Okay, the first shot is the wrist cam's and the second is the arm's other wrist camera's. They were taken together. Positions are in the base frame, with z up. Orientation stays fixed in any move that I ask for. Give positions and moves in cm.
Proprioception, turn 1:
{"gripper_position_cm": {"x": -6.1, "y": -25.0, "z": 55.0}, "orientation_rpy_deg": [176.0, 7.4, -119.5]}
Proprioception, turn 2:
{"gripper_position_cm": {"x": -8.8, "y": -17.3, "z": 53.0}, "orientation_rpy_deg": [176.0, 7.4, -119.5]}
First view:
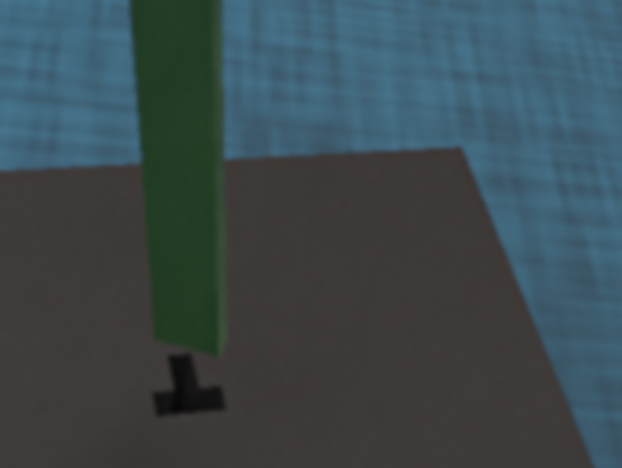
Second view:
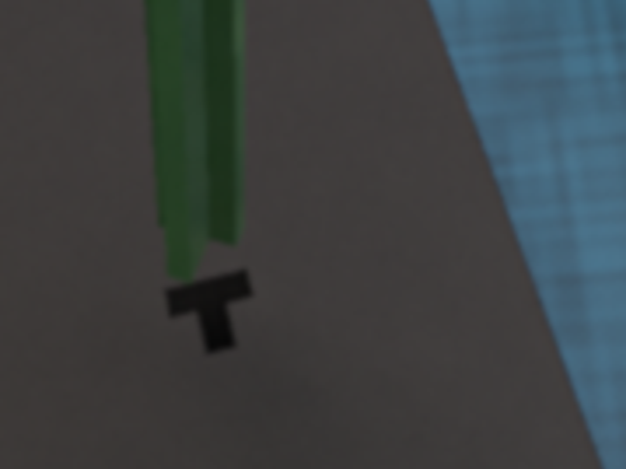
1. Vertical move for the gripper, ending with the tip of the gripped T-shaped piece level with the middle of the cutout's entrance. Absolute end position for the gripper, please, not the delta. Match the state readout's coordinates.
{"x": -8.8, "y": -17.3, "z": 51.8}
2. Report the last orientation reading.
[176.0, 7.4, -119.5]
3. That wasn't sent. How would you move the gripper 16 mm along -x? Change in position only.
{"x": -1.6, "y": 0.0, "z": 0.0}
